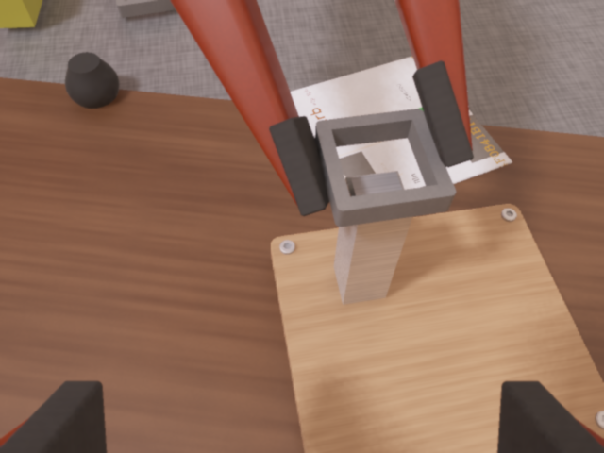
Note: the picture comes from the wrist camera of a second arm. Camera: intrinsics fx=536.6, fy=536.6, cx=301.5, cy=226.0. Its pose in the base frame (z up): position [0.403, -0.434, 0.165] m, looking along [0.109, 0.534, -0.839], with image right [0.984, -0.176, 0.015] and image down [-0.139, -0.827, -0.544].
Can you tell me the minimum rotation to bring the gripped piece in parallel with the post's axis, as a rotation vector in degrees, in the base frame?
[0, 0, 0]
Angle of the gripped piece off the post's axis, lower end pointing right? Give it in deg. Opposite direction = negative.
0
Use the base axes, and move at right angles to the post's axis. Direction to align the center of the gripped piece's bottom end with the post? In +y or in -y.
-y
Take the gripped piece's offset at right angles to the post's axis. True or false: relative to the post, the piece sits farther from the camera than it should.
True
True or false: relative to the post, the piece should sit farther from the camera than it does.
False
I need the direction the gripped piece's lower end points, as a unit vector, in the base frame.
[0.00, 0.00, -1.00]
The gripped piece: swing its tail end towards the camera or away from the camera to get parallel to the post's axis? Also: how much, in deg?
0 deg
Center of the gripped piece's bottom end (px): (378,174)
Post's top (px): (379,193)
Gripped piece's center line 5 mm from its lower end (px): (381,161)
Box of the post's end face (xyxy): [350, 171, 409, 215]
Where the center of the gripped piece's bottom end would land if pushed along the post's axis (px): (376,184)
